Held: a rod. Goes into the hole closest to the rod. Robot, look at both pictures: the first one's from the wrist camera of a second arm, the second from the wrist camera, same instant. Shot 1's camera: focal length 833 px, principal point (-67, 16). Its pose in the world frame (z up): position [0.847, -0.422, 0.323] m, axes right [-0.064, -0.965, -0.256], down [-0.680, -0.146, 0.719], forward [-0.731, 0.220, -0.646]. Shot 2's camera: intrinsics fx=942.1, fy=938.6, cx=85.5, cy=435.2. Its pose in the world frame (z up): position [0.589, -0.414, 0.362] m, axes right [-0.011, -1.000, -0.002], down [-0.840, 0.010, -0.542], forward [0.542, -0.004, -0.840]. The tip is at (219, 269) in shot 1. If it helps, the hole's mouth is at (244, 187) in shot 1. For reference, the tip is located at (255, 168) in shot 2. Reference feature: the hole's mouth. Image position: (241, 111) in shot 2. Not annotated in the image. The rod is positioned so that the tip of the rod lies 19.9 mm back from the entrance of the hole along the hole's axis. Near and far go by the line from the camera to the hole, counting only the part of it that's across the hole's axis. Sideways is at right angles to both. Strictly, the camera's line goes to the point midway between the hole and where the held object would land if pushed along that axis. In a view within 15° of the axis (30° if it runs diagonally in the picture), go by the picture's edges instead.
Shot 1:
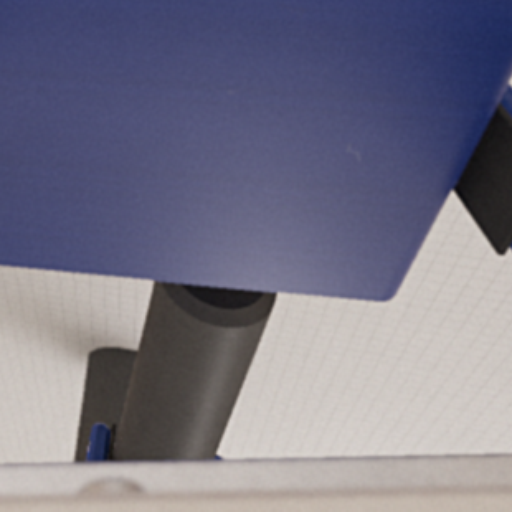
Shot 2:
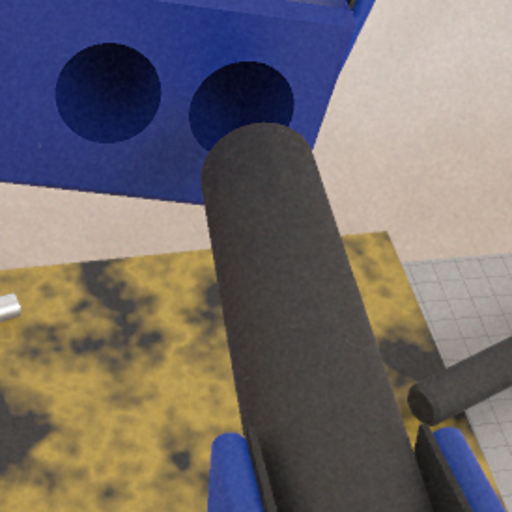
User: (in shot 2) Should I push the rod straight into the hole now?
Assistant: Yes. It's lined up and straight, so slide it straight in.
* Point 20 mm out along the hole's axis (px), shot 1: (219, 269)
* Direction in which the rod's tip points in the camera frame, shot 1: [-0.01, -0.80, -0.60]
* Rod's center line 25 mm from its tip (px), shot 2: (277, 255)
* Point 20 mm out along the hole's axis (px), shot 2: (255, 169)
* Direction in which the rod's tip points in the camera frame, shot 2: [-0.01, -0.73, 0.69]
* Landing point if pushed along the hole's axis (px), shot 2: (241, 111)
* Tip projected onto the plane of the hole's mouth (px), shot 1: (244, 187)
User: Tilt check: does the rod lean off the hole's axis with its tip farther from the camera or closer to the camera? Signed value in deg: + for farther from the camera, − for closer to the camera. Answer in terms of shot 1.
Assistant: 0.2
